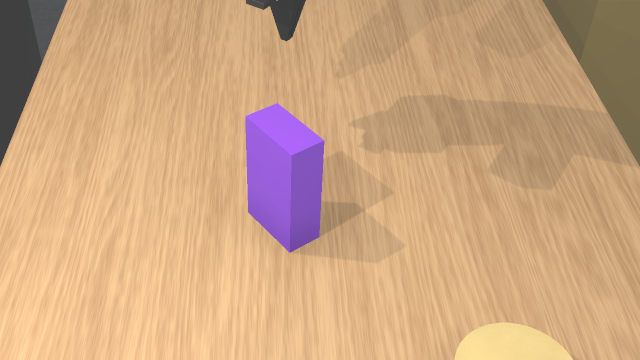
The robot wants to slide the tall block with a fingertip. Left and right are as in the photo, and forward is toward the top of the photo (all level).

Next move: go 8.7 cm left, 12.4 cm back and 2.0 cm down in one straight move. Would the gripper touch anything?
No.
